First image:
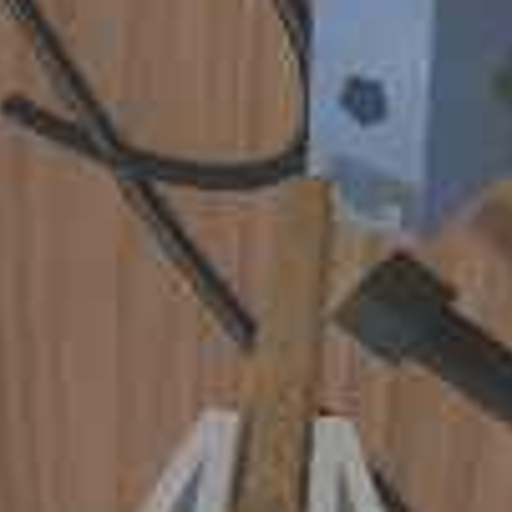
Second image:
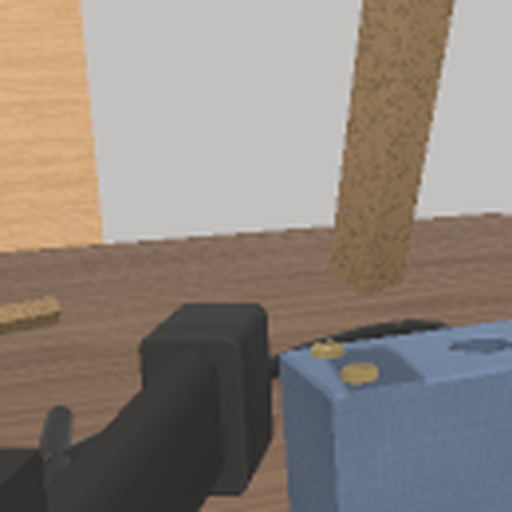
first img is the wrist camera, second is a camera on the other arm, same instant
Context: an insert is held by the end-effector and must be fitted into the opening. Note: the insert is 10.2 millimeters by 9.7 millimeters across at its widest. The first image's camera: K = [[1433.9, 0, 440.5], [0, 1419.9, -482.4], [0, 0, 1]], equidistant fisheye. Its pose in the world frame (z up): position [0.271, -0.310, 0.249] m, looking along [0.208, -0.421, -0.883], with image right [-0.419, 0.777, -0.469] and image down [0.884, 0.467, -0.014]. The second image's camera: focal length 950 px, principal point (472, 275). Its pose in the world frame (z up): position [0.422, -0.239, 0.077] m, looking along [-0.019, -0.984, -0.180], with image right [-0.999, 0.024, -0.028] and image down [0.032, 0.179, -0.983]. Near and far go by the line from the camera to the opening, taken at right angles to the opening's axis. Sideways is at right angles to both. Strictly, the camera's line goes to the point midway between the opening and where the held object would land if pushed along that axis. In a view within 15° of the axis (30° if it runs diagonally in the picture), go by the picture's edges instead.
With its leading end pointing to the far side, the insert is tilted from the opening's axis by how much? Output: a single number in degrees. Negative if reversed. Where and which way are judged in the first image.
22.2
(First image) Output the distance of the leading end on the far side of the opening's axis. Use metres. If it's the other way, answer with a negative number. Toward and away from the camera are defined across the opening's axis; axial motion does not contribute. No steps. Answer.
0.0138
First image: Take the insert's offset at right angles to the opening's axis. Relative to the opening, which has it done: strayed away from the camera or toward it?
away
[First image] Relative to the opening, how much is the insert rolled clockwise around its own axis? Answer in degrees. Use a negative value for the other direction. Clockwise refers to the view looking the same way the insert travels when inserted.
0.0
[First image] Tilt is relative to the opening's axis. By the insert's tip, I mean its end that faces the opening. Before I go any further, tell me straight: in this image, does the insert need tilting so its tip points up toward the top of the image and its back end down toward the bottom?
No
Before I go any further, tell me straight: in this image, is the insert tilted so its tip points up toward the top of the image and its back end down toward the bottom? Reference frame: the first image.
Yes
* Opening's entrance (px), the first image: (362, 101)
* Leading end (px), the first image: (307, 196)
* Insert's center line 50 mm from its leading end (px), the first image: (288, 351)
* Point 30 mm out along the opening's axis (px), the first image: (266, 160)
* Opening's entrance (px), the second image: (481, 343)
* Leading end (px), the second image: (364, 272)
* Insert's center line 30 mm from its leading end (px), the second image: (395, 76)
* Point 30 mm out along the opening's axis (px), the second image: (476, 133)
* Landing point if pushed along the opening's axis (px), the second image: (368, 352)
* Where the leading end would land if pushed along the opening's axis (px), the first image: (341, 173)
